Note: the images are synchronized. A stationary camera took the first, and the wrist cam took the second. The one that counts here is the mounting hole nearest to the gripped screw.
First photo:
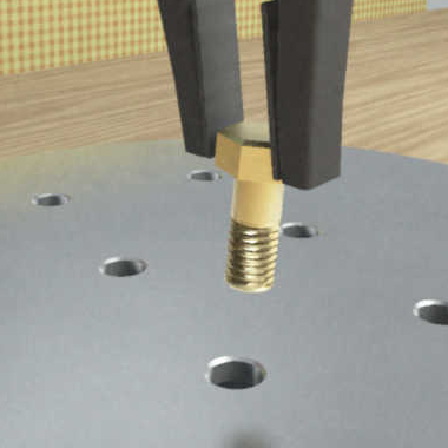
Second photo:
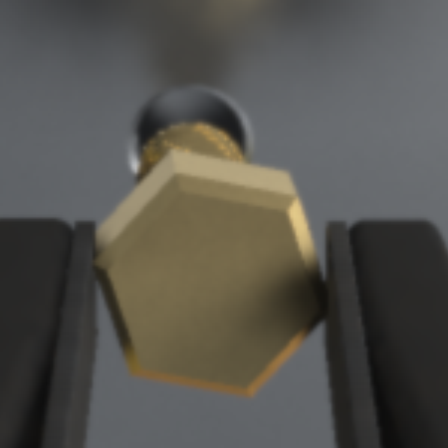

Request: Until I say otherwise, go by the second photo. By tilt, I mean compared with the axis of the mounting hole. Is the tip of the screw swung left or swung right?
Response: It's swung left.
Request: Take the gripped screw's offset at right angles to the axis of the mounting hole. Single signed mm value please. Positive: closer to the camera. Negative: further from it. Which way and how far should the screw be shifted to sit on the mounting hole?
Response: -3.8
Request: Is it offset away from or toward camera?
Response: Toward
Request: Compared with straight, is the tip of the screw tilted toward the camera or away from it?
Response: The tip is tilted 3° away from the camera.
